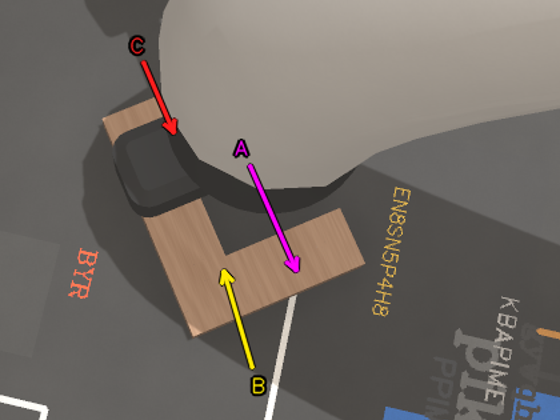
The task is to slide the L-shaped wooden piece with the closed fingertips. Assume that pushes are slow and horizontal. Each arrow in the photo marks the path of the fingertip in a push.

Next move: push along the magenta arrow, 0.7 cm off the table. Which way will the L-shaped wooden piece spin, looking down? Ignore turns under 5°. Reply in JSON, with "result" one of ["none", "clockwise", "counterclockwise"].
{"result": "clockwise"}
